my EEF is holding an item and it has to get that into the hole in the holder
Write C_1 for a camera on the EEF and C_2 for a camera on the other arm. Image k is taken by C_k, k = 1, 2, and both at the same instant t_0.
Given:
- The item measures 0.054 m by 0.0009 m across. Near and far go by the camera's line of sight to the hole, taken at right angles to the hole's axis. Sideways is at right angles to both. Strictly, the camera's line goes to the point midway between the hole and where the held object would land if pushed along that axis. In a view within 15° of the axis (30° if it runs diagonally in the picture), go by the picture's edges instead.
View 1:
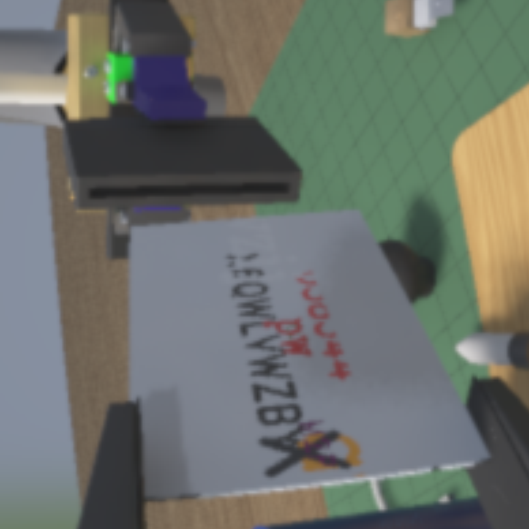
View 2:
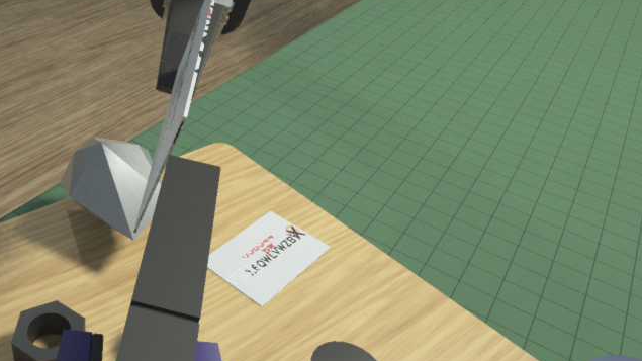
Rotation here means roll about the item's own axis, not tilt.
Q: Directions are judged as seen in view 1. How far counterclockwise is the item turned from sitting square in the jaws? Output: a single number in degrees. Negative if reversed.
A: 3
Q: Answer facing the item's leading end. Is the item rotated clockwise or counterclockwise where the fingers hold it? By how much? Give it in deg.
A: 3° clockwise
